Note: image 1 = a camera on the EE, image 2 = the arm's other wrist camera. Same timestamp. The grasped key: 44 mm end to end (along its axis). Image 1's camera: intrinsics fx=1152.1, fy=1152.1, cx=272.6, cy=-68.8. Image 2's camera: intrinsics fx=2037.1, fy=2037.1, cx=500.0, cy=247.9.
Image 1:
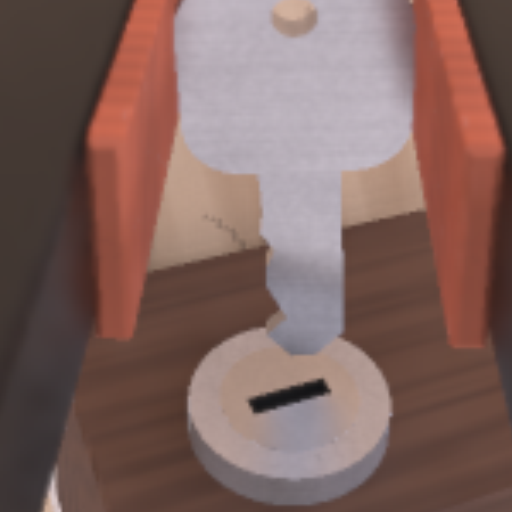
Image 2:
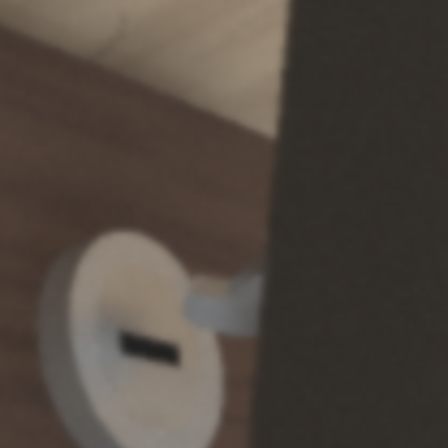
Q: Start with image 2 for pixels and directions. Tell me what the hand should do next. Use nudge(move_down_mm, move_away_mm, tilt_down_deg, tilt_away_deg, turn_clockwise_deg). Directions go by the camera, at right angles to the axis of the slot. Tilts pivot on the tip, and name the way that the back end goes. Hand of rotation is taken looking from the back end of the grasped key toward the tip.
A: nudge(1.9, -3.3, -1, 6, -21)
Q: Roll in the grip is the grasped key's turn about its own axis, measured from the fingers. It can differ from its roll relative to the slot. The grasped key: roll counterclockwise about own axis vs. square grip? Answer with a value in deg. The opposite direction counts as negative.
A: 2
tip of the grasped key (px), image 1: x=302, y=348
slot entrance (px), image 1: x=289, y=396
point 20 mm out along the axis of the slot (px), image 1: x=297, y=231
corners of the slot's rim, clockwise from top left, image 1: x=246, y=399, x=323, y=377, x=332, y=393, x=254, y=415
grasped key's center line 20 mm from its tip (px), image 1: x=298, y=194
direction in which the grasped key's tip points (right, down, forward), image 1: [0.03, 0.89, 0.45]
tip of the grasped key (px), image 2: x=192, y=312
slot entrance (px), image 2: x=149, y=349
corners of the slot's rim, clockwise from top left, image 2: x=117, y=329, x=178, y=344, x=181, y=369, x=119, y=355
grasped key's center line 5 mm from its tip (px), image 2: x=238, y=299
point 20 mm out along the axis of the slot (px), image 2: x=354, y=288
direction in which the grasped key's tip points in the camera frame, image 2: [-0.84, 0.23, 0.50]
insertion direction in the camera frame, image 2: [-0.87, 0.26, 0.41]
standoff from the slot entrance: 3 mm
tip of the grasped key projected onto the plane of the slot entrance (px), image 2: x=165, y=321
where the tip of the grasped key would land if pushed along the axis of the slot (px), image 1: x=301, y=370
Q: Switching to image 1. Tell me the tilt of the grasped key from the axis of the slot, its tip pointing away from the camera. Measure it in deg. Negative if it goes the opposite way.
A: 5
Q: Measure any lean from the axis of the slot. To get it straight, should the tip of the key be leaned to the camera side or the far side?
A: Lean it 5° to the camera side.
